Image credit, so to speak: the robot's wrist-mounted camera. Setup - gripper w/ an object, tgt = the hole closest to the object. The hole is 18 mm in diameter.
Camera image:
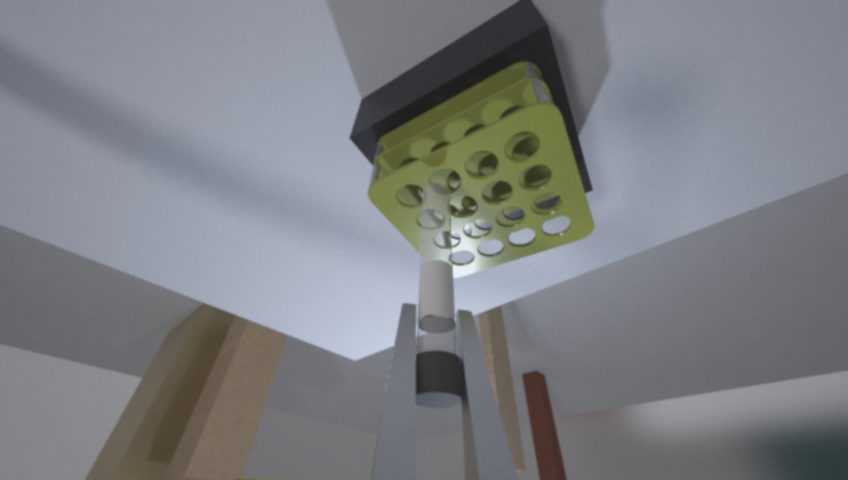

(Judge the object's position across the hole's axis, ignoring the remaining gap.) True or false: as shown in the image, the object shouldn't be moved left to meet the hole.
True
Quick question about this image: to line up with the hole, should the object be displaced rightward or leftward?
It should be displaced rightward.
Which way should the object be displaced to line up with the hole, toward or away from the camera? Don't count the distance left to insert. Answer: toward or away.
away
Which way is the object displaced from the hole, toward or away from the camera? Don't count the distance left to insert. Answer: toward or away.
toward
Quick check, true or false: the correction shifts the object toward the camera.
False
